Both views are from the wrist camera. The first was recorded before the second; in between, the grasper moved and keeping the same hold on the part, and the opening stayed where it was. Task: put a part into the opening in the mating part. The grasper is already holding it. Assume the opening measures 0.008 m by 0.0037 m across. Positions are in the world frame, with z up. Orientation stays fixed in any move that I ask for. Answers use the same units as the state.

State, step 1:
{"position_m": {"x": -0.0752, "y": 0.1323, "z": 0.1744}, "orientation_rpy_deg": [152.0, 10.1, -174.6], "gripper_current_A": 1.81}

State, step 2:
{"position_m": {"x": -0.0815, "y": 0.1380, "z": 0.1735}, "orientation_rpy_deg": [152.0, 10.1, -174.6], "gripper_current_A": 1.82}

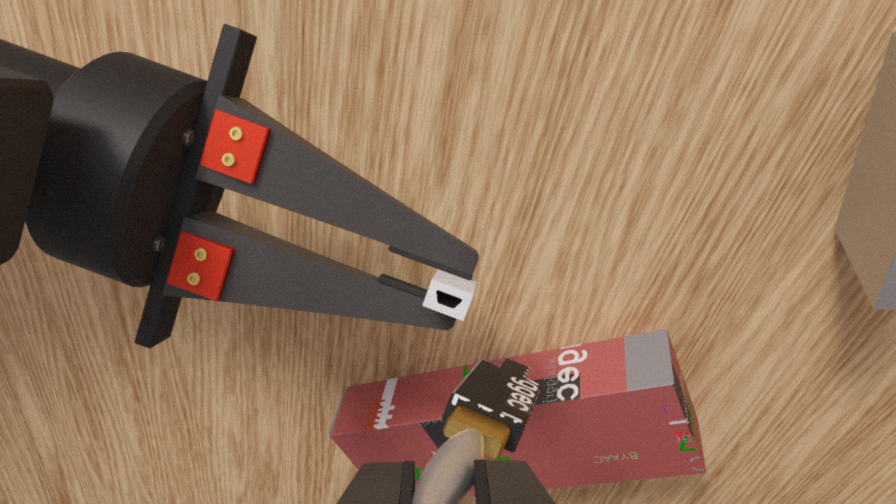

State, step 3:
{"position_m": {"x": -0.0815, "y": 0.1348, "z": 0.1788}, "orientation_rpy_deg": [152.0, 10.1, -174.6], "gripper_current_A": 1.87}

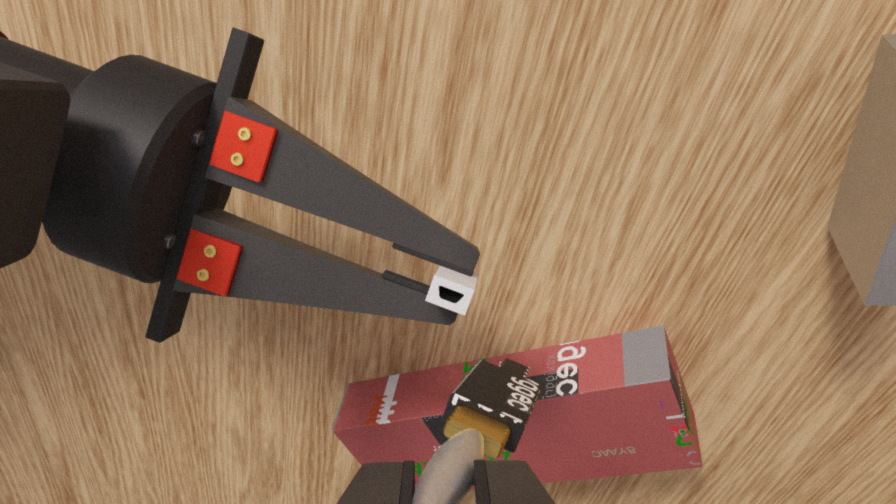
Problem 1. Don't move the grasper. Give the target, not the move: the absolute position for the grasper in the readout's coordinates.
{"x": -0.0815, "y": 0.1348, "z": 0.1788}
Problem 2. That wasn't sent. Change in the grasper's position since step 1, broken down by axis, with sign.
{"x": -0.0063, "y": 0.0025, "z": 0.0044}
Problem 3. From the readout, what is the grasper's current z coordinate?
0.1788 m
